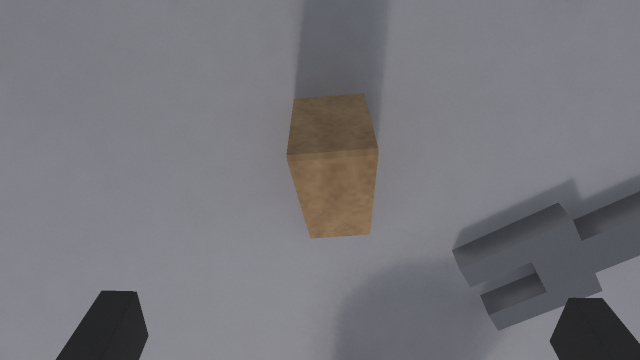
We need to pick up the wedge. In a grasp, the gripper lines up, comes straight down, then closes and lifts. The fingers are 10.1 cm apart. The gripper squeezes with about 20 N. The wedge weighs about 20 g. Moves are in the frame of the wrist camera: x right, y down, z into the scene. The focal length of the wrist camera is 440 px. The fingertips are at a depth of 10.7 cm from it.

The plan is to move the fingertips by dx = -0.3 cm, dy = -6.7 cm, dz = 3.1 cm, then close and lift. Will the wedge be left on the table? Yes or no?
Yes
